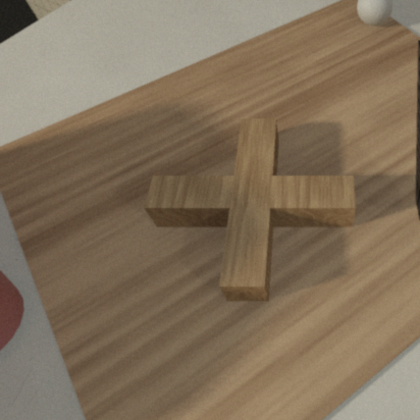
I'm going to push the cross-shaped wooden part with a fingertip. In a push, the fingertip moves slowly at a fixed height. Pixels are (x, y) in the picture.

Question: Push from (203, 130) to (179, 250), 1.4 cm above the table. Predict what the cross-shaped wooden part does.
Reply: It slides, and turns counterclockwise by about 45° (seen from above).
